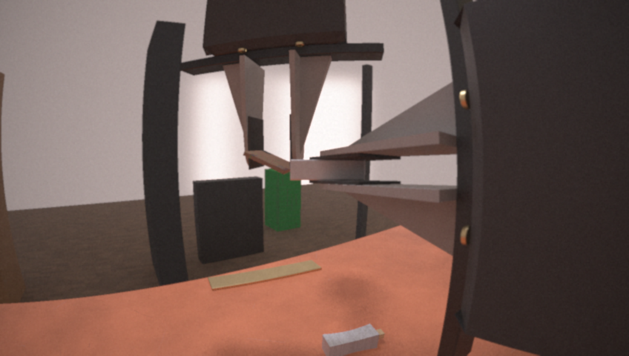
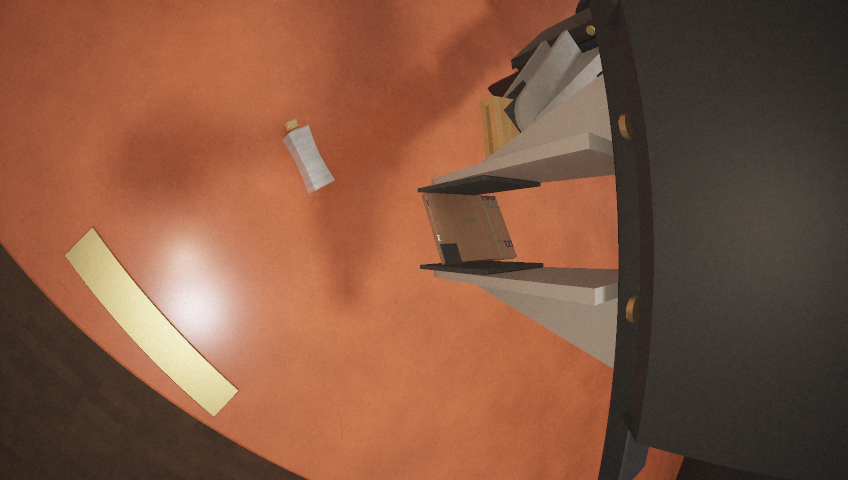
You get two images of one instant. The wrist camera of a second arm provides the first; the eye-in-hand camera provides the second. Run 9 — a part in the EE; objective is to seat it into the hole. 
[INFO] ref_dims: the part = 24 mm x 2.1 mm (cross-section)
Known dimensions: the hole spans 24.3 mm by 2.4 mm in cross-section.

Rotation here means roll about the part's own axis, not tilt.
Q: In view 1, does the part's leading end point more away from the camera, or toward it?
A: toward

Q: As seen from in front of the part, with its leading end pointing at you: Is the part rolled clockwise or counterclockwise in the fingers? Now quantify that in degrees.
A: 24° clockwise
